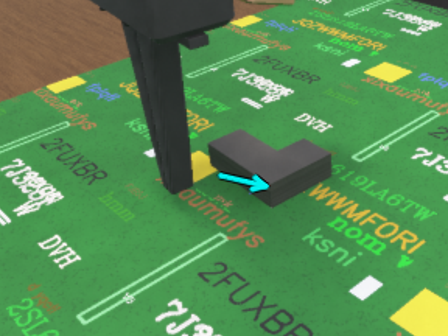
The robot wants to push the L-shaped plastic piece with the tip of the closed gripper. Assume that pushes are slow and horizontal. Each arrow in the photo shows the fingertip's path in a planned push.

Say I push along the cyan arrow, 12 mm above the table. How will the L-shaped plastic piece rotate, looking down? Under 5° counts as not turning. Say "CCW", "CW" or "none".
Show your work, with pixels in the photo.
The push goes from (220, 175) to (265, 186).
In the photo, it goes mostly right.
The center of mass is at (267, 165).
The push's line passes below the center of mass.
Pushing right, below the center of mass, turns it counterclockwise.
Answer: CCW
